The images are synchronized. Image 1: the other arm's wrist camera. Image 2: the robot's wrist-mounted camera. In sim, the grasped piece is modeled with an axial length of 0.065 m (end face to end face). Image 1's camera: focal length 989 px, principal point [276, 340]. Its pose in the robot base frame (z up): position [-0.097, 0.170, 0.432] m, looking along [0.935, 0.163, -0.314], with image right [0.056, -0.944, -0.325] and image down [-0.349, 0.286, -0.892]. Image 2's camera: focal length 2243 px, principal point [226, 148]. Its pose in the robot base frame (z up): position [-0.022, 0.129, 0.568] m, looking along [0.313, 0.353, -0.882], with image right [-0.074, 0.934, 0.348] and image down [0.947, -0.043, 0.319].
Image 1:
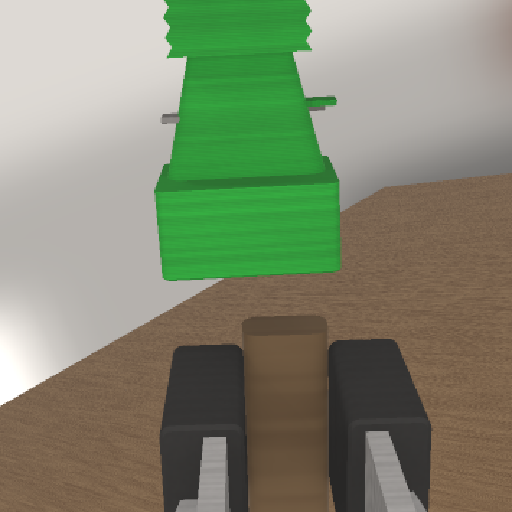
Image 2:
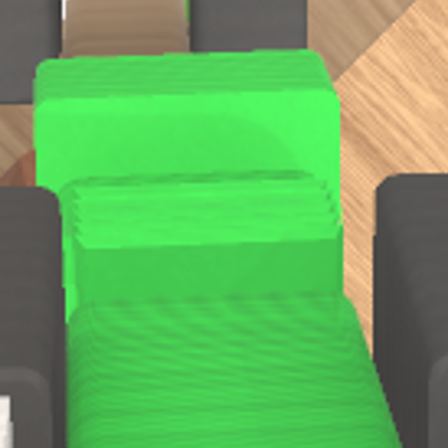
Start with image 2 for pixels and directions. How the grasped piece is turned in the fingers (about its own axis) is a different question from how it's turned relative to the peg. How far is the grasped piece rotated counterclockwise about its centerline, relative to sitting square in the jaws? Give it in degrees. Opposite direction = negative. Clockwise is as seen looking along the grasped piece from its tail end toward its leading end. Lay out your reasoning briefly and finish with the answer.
Across its leading end, its midline runs from [39, 171] to [323, 160]
Square in the fingers, that would run from [39, 171] to [323, 160]
So it's rolled about 0°
So: 0
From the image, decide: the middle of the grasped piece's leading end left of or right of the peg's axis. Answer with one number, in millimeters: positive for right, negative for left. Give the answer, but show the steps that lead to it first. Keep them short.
Leading end at [182, 165], peg at [127, 129]
Gap along the axis ≈ 10.5 mm
Pushed straight on, it lands at [178, 128]
Its miss has a component of 51.1 px right
Scale that way ≈ 11.18 px/mm
Offset = 51.1 / 11.18 = 4.6 mm
So: 4.6
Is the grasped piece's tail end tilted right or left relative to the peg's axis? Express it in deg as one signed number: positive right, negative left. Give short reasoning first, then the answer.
Leading end at [182, 165]
50 mm back along its center line: [223, 411]
If it were straight, that would be at [205, 412]
The difference has a component of 18.3 px right
At about 15.65 px/mm, that's 18.3 / 15.65 = 1.2 mm
Its tail end leans asin(1.2 / 50) = 1° that way, so its leading end points left
So: 1
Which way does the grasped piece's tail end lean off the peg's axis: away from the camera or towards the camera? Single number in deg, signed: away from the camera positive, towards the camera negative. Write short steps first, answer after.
If it were straight, the grasped piece would be seen about 18° from end-on
It's seen about 19° from end-on
Its tail end leans 19 - 18 = 1° away from the camera, so its leading end points towards the camera
So: 1
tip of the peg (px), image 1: [284, 325]
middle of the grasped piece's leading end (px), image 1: [251, 256]
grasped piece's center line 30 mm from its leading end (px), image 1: [238, 38]
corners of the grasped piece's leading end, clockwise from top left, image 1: [171, 242], [329, 234], [342, 272], [161, 282]
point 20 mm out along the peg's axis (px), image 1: [281, 190]
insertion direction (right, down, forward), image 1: [0.02, 0.93, 0.36]
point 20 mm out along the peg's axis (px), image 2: [129, 202]
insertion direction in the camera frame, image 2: [-0.05, -0.31, 0.95]
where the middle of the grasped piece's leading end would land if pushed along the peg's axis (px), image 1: [253, 325]
